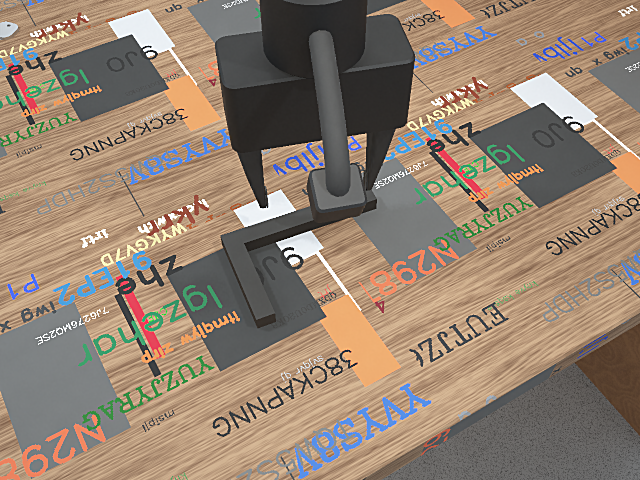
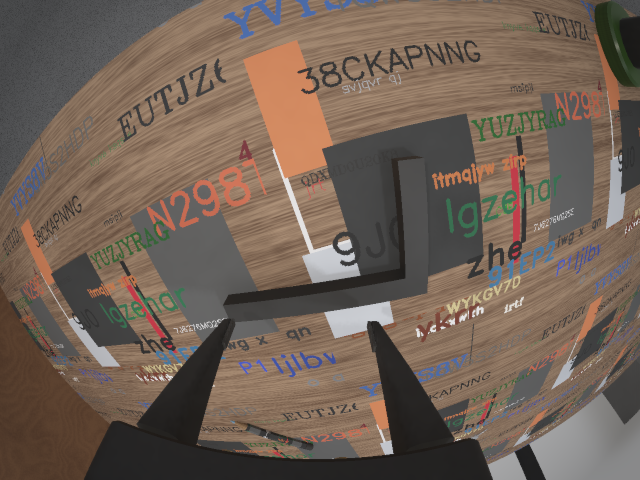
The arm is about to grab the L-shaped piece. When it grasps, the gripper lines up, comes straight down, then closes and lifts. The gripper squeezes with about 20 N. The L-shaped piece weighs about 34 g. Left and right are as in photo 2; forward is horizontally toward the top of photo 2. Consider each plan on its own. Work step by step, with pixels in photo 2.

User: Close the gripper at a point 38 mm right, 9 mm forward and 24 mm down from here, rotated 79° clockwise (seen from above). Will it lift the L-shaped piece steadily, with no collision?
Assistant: Open fingertips: (352, 232) and (365, 331)
Their height above the table: 3 mm
Way in: clear.
The fingers overlap it by 9 mm from their tips.
Width at the pads: 14 mm
Once gripped, the pads press on it head-on.
Weight: about 34 g
Center of mass: (353, 271), 15 mm horizontally from the middle of where it's gripped
The pads can hold that.
Answer: Yes

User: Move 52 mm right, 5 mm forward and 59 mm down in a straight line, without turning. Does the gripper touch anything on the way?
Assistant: Path of the gripper's tip: (299, 324) to (371, 267)
Height above the table: 27 mm to -31 mm
After 21 mm, a finger hits the L-shaped piece at (260, 308).
Answer: Yes.

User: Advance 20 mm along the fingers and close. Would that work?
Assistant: Open fingertips: (242, 302) and (362, 303)
Their height above the table: 7 mm
Way in: a finger hits the L-shaped piece at (240, 309).
Answer: No

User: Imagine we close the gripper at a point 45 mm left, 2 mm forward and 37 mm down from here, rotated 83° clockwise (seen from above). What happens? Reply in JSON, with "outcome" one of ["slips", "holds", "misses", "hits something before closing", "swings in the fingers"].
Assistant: Open fingertips: (226, 236) and (254, 327)
Their height above the table: -9 mm
Way in: a finger hits the table at (249, 336).
Answer: {"outcome": "hits something before closing"}

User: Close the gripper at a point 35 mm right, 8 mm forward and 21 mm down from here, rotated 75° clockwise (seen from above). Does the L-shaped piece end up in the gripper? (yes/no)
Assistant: Open fingertips: (344, 237) and (365, 335)
Their height above the table: 7 mm
Way in: clear.
The fingers overlap it by 6 mm from their tips.
Width at the pads: 14 mm
Once gripped, the pads press on it head-on.
Weight: about 34 g
Center of mass: (353, 271), 15 mm horizontally from the middle of where it's gripped
The pads can hold that.
Answer: yes

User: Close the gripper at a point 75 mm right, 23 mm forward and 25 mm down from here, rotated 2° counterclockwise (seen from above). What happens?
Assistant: Open fingertips: (358, 270) and (468, 264)
Their height above the table: 2 mm
Way in: clear.
The fingers overlap it by 10 mm from their tips.
Width at the pads: 15 mm
Once gripped, the pads press on it head-on.
Weight: about 34 g
Center of mass: (353, 271), 37 mm horizontally from the middle of where it's gripped
The pads can hold that.
Answer: It's held firmly, and lifts cleanly.
